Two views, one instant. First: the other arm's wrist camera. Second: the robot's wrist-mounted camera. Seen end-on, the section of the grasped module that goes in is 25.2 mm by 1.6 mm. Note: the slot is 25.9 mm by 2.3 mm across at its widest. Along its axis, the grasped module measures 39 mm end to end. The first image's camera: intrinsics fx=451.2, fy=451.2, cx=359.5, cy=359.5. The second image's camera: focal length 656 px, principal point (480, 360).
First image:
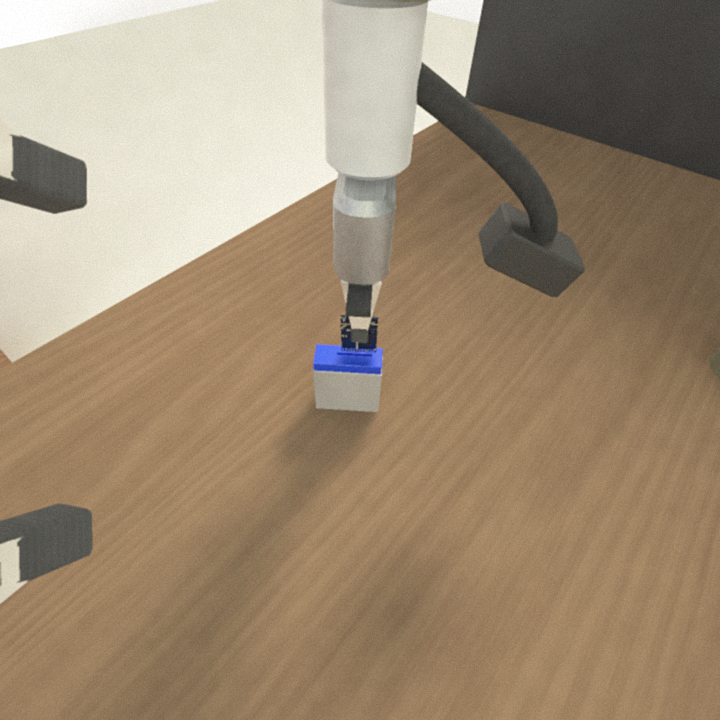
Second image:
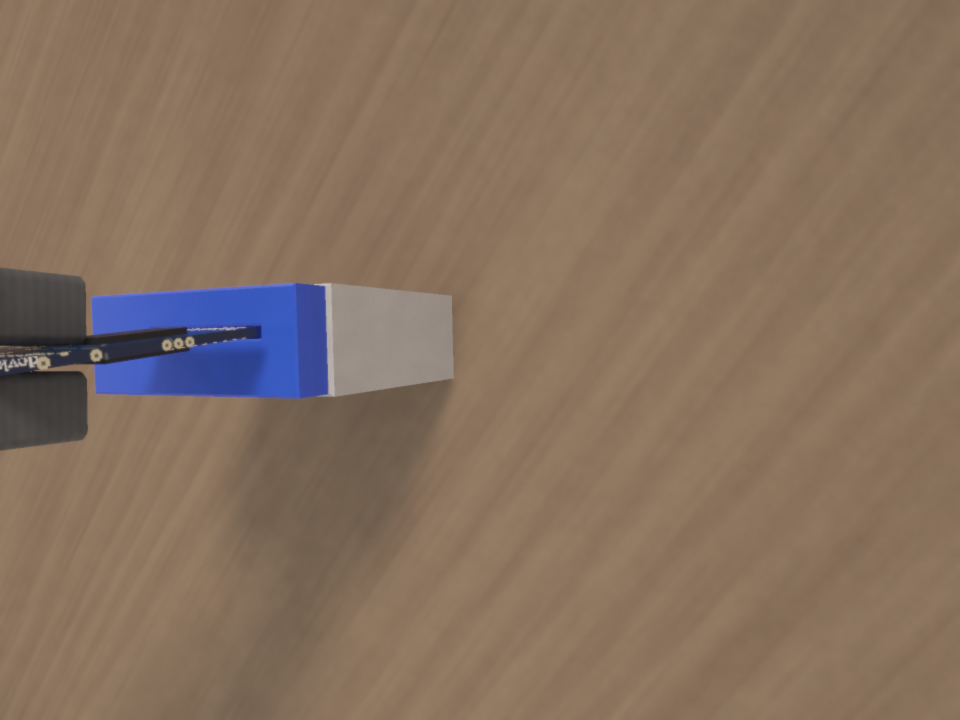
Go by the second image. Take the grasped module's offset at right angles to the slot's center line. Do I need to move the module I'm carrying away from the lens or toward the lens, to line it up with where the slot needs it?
I need to move it away from the lens.
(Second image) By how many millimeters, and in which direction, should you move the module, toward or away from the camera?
3 mm away from the camera
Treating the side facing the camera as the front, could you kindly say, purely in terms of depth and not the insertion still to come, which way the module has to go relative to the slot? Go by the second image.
Toward the back
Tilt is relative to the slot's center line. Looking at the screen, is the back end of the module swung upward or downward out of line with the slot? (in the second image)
downward
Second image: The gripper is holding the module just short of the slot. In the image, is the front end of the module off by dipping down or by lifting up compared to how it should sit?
up
